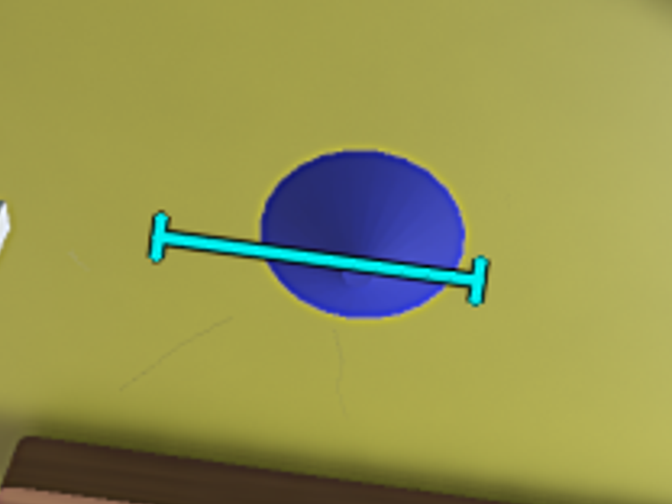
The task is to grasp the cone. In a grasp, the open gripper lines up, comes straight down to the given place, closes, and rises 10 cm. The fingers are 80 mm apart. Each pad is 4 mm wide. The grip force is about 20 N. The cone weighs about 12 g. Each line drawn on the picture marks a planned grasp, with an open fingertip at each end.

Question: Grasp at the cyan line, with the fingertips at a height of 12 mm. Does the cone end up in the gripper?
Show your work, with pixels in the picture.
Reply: Open fingertips: (158, 237) and (478, 280)
Way in: clear.
The fingers overlap it by 4 mm from their tips.
They meet a corner or a slope.
That's too steep for friction to hold.
Answer: No
